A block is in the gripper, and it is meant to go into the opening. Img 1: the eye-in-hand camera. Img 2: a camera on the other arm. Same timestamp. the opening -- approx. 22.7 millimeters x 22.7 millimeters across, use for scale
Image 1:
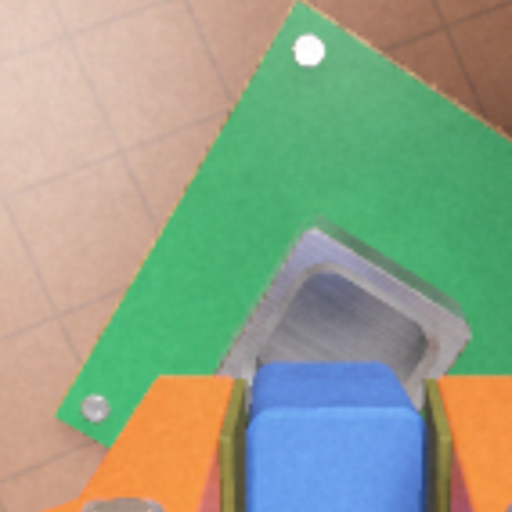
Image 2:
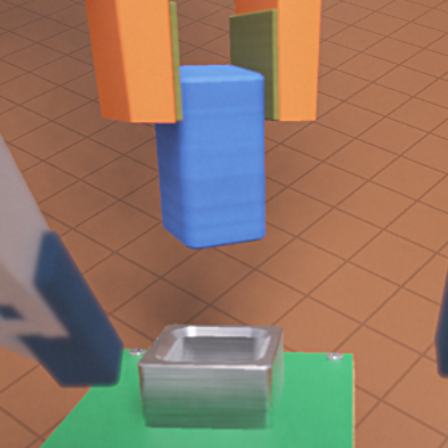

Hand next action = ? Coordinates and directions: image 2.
Swing the block's back end 7.4° to the far side, pivoting on its tip. Turn it 32.3° clockwise, as seen from its back end. Move the block 0.9 mm left and 3.9 mm to the near side. Then push it straight in.
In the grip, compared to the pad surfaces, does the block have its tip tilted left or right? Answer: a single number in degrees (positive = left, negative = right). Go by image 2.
-2.8
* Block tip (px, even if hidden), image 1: (324, 432)
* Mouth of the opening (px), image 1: (340, 360)
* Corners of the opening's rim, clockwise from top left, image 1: (317, 262), (439, 338), (361, 452), (242, 381)
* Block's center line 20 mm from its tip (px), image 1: (331, 464)
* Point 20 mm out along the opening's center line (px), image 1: (340, 396)
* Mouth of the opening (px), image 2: (215, 343)
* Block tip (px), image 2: (213, 233)
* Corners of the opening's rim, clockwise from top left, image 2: (179, 328), (265, 330), (255, 360), (158, 358)
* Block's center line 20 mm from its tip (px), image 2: (210, 148)
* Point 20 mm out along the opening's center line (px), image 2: (211, 264)
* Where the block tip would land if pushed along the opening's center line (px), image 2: (218, 338)
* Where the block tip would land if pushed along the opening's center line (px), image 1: (326, 379)
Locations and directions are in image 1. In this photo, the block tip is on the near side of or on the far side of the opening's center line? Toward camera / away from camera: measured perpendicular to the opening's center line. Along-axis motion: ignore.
Far side
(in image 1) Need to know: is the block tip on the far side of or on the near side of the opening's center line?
Far side
